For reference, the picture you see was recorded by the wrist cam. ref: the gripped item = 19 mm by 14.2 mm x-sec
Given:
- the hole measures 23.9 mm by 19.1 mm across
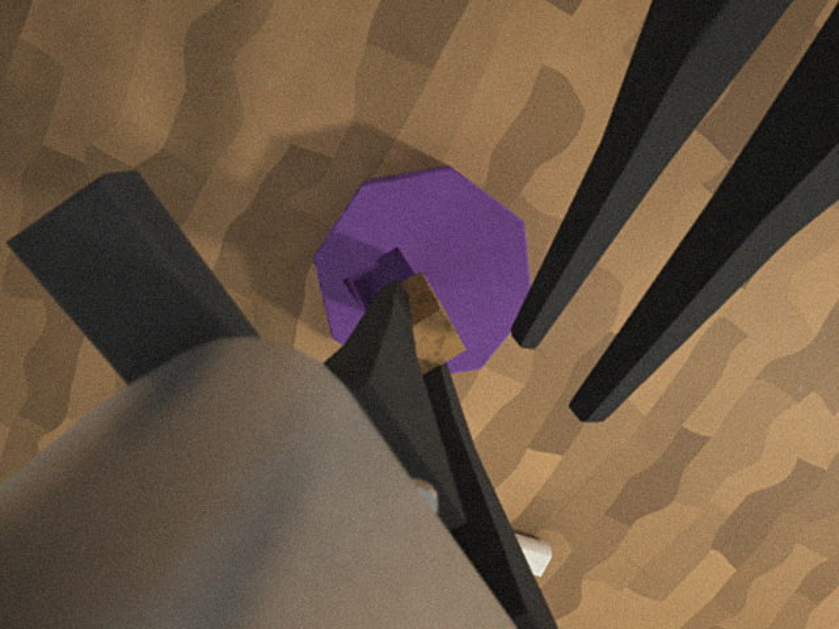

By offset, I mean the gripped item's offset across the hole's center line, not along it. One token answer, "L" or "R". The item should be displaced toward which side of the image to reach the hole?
L
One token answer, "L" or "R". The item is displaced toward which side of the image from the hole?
R
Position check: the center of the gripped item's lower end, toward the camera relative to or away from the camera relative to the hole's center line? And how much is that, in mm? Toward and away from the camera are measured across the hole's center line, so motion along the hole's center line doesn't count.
away, 2.6 mm
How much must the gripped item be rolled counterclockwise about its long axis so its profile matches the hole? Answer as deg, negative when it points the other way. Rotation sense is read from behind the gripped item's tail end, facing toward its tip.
1
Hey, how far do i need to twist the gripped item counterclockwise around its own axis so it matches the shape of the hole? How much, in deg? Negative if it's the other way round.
1
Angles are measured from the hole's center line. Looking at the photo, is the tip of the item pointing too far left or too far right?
It's pointing too far left.
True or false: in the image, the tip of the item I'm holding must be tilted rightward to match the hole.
True
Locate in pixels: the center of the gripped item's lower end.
(408, 301)
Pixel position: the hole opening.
(383, 285)
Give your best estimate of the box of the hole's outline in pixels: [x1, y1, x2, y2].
[342, 246, 425, 322]
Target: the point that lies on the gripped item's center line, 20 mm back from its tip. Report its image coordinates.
(414, 320)
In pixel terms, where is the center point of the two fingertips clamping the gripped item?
(412, 317)
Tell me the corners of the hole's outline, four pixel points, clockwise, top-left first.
(342, 280), (397, 246), (425, 289), (371, 322)
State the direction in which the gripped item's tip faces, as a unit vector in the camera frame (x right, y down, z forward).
[-0.11, -0.32, 0.94]
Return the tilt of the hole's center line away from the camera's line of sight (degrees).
16 degrees
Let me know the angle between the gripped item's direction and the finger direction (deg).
6 degrees
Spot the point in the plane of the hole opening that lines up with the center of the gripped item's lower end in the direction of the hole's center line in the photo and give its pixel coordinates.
(408, 294)
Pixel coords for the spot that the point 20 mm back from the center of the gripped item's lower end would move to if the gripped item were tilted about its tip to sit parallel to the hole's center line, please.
(407, 319)
